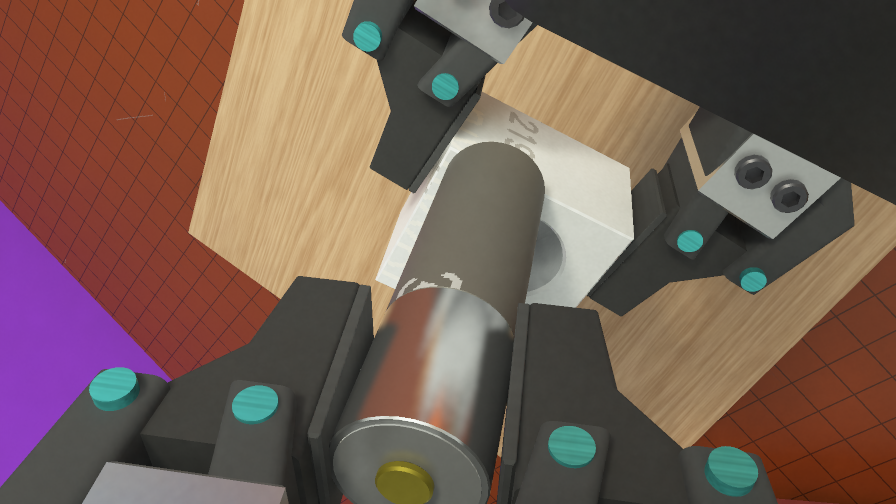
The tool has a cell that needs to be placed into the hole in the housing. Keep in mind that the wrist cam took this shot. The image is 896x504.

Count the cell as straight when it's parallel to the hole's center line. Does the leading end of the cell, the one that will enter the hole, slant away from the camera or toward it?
away

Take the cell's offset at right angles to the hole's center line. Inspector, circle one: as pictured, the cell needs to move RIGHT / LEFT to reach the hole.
Right

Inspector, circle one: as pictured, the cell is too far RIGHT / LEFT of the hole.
Left

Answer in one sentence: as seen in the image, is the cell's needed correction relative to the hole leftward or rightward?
Its needed correction is rightward.

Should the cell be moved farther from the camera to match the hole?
Yes

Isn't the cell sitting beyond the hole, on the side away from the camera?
No

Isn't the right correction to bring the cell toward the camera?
No

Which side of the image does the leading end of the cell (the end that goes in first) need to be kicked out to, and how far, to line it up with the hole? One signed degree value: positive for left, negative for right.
3°

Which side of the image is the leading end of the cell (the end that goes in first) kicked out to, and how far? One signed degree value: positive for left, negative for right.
-3°

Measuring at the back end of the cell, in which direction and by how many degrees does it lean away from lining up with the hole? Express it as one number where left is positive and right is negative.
+3°
